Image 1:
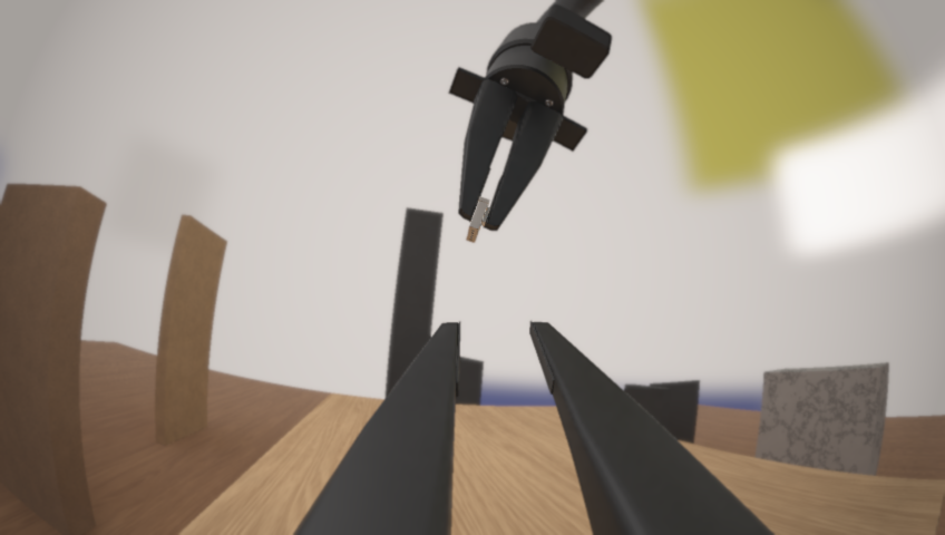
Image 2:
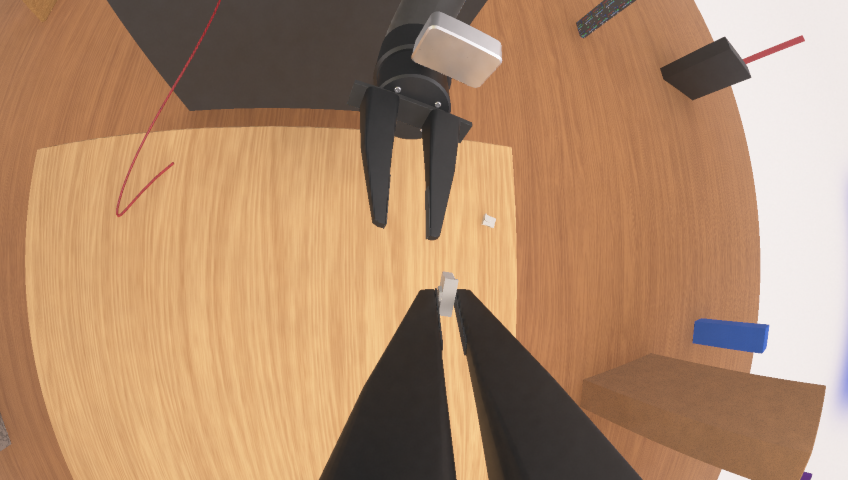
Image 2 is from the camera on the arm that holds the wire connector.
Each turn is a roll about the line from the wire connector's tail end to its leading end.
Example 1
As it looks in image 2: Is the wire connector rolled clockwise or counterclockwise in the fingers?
clockwise
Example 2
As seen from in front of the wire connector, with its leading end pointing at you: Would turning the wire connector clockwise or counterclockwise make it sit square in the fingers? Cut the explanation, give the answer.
clockwise
